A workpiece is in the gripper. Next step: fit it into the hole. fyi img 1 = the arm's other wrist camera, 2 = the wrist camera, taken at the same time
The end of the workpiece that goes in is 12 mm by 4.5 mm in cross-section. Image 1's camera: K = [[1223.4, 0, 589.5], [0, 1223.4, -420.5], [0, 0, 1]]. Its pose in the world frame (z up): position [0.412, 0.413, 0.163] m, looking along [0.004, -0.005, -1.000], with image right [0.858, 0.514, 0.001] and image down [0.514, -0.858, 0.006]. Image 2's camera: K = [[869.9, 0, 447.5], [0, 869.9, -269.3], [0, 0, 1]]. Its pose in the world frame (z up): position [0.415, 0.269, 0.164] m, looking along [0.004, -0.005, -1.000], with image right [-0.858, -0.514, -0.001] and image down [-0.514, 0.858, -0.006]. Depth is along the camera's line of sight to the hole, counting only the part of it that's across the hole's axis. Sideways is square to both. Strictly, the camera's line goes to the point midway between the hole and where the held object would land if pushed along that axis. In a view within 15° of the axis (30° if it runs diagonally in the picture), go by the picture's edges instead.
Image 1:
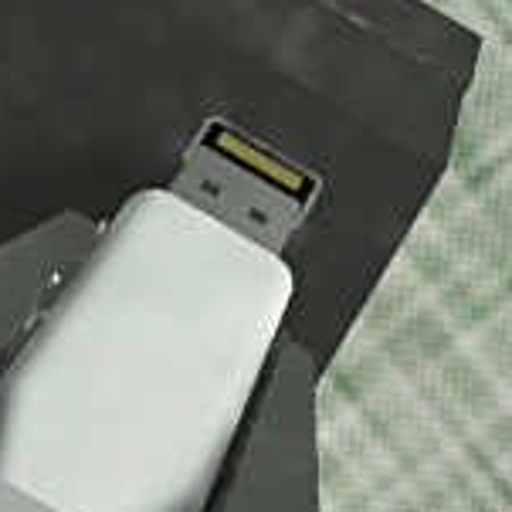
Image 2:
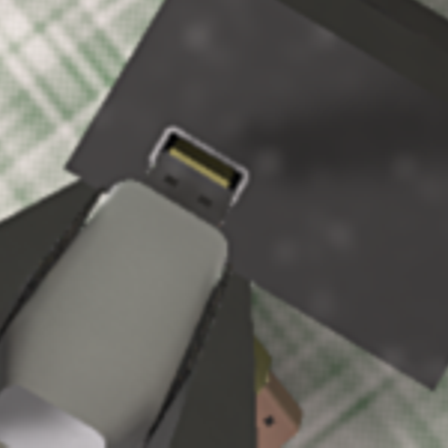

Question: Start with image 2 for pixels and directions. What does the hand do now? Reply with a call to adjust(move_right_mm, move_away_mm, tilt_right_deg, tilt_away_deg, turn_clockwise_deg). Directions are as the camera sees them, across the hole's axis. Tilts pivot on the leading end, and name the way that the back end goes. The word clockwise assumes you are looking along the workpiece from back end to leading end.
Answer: adjust(-0.2, -0.1, 0, 0, 0)

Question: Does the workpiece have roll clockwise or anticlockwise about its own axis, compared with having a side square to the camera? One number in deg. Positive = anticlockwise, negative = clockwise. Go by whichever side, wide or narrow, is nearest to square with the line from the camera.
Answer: -1
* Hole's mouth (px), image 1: [253, 172]
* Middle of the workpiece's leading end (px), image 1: [239, 191]
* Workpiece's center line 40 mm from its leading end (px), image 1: [70, 496]
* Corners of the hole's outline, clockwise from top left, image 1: [213, 118], [319, 182], [293, 225], [187, 162]
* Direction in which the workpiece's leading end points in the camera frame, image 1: [0.00, -0.01, 1.00]
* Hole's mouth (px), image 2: [199, 167]
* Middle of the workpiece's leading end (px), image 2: [191, 184]
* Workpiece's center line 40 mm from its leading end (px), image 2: [66, 398]
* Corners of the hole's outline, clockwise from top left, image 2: [171, 129], [246, 174], [227, 205], [152, 160]
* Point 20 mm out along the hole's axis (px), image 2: [153, 248]
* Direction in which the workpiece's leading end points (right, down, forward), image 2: [0.00, 0.01, 1.00]
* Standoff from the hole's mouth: 4.4 mm
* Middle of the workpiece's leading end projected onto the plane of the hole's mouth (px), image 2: [200, 168]
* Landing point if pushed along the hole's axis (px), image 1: [251, 170]
